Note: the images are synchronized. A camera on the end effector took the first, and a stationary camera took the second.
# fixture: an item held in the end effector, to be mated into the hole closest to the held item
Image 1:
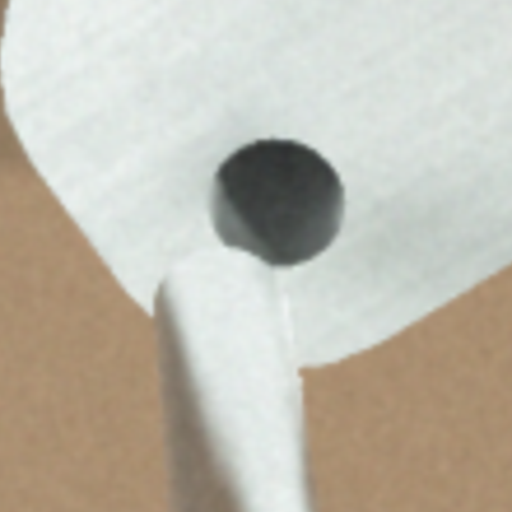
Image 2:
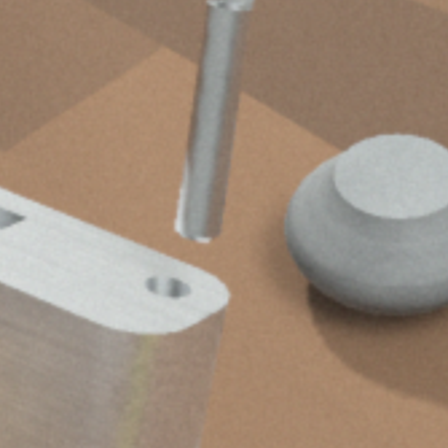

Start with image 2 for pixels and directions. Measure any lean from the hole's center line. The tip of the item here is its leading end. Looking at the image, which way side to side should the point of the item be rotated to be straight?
Left
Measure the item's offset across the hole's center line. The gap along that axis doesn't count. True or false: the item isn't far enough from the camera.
True
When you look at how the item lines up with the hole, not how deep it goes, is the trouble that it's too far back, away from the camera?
No
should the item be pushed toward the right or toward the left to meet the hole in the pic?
toward the left
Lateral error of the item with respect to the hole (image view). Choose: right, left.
Right
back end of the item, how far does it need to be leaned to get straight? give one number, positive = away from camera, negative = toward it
-4°
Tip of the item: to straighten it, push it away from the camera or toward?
Away
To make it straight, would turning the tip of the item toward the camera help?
No
